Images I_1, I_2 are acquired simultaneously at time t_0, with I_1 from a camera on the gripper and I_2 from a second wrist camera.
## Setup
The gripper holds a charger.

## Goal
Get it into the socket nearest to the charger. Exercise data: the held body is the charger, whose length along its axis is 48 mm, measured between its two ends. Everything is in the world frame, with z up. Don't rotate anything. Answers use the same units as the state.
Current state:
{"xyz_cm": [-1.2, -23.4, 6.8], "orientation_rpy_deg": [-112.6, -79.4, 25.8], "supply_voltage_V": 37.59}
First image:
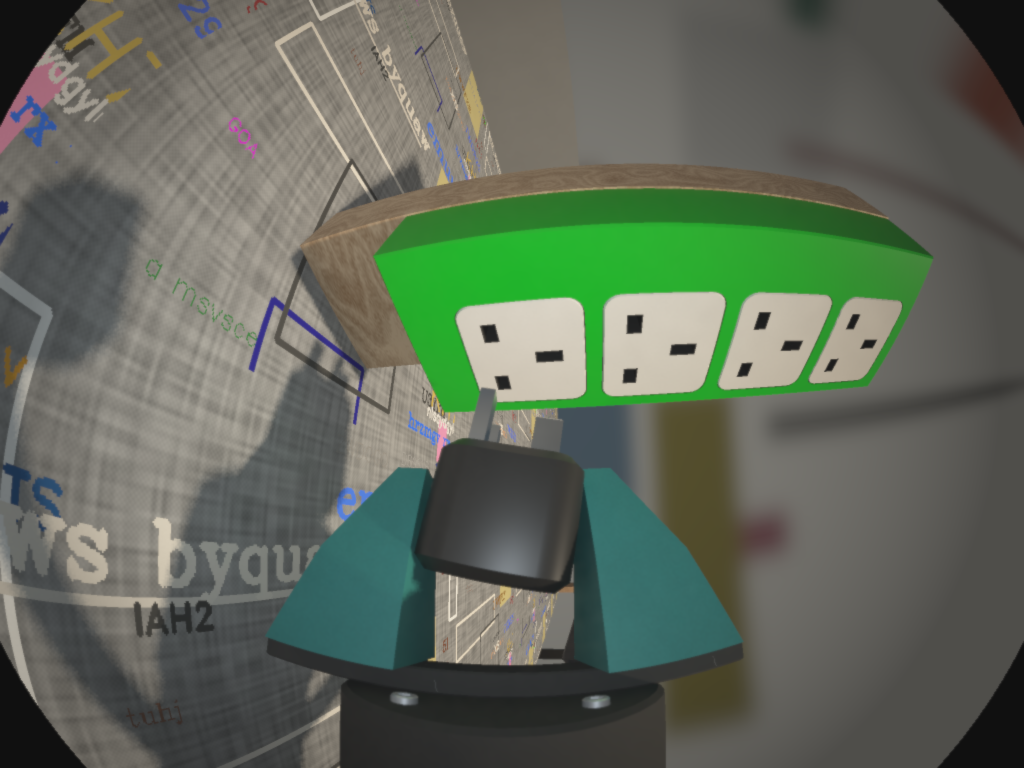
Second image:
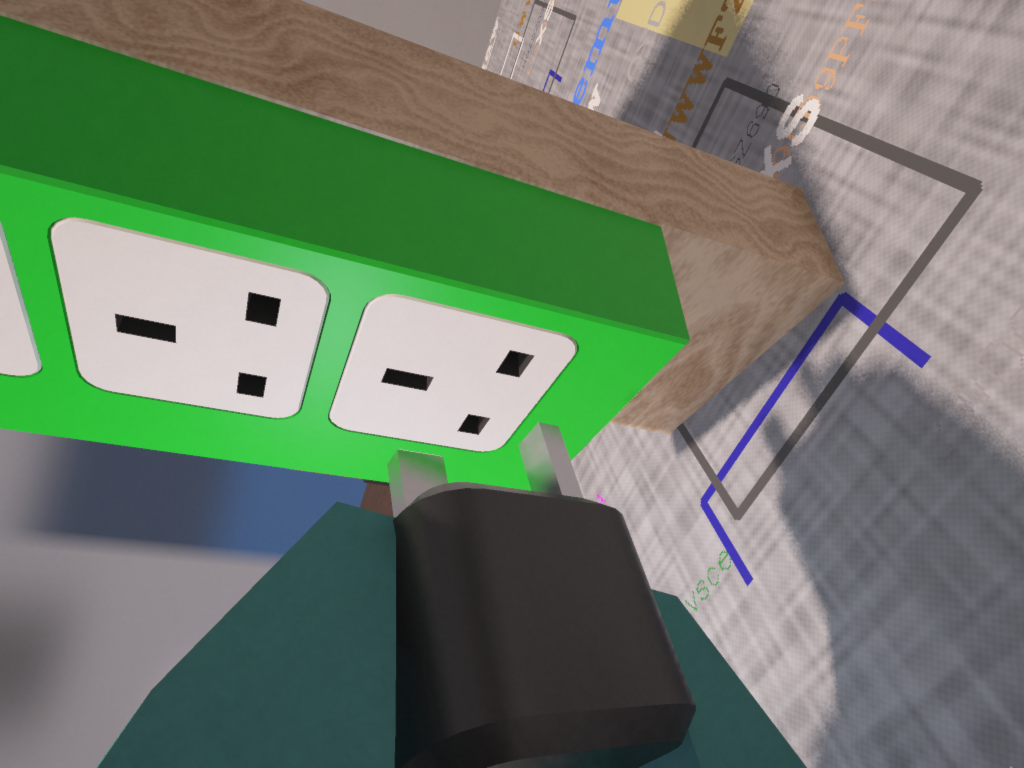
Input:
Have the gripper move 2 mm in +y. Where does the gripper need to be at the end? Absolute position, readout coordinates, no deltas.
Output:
[-1.2, -23.2, 6.8]
